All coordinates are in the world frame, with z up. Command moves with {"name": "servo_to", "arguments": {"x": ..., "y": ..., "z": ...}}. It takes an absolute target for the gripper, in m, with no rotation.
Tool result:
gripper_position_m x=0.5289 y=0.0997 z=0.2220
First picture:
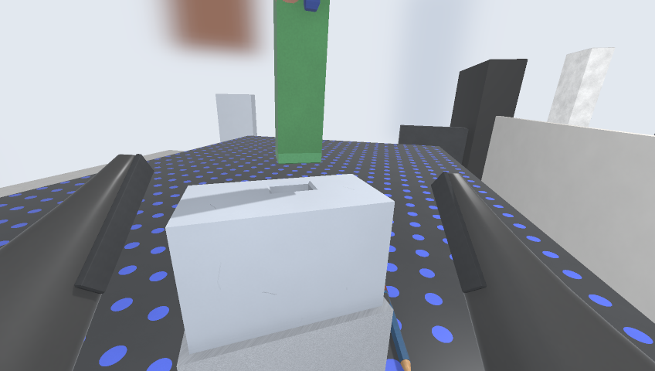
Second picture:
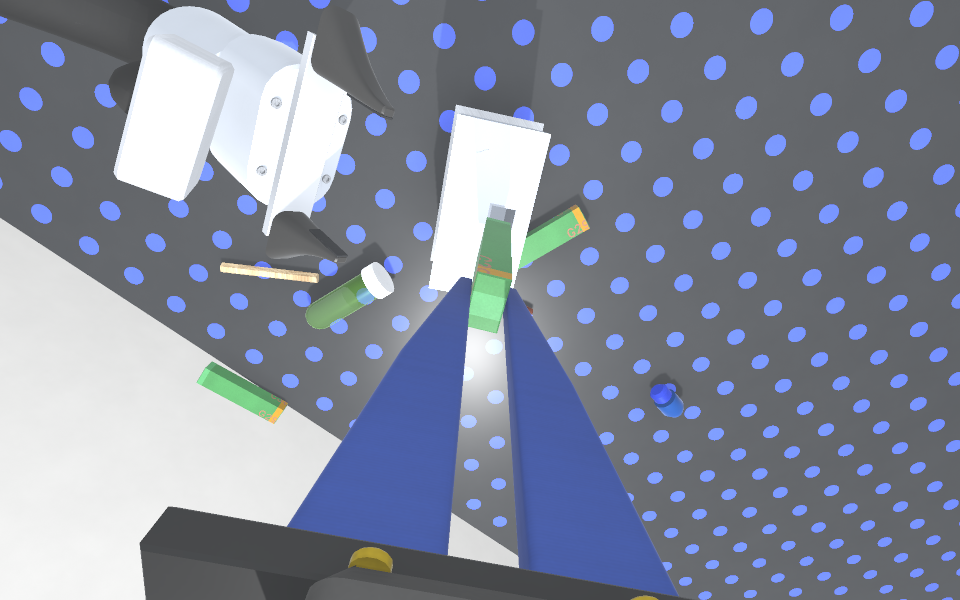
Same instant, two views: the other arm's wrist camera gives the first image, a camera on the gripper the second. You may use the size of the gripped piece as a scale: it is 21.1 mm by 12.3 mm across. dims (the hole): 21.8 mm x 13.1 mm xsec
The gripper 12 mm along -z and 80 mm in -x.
{"name": "servo_to", "arguments": {"x": 0.4489, "y": 0.0997, "z": 0.2100}}
